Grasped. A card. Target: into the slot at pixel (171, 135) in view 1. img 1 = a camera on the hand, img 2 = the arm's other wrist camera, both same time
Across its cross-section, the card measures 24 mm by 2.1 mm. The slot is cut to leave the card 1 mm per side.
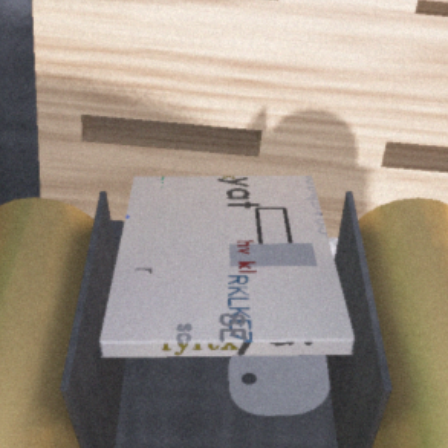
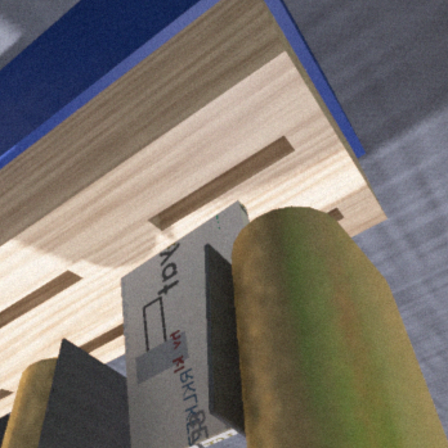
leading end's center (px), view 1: (223,182)
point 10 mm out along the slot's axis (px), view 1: (166,163)
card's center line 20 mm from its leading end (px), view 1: (225,271)
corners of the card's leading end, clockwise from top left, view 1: (134,176), (311,174), (310,188), (135,189)
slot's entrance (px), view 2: (218,186)
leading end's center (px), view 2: (179,243)
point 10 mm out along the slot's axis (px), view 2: (232,234)
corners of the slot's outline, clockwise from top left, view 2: (147,220), (284,135), (295,150), (161,231)
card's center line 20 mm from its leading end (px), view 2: (196,355)
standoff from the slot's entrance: 8.6 mm
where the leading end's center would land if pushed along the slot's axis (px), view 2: (170,202)
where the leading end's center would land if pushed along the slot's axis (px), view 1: (223,157)

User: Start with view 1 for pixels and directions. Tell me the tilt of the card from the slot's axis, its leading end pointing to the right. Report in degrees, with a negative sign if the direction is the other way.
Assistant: -1

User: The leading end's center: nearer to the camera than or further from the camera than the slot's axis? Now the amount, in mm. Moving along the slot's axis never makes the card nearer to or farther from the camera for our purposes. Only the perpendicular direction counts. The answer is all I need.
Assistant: 2.5 mm further

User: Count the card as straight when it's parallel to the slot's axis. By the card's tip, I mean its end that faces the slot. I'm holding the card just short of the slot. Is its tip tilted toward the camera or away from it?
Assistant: Toward the camera.

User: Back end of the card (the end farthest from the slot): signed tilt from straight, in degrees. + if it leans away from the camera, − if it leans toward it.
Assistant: 4°

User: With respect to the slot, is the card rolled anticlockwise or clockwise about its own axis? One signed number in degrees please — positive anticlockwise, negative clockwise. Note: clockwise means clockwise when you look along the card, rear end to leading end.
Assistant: 5

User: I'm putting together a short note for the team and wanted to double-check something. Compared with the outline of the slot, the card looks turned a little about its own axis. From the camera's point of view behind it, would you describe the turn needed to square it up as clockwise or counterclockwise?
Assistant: Clockwise

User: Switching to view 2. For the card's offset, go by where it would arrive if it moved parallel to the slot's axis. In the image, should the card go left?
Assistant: No

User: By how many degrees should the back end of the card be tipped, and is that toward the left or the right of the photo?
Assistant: 3°, toward the right.

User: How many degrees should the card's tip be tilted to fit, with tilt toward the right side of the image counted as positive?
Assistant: -3°
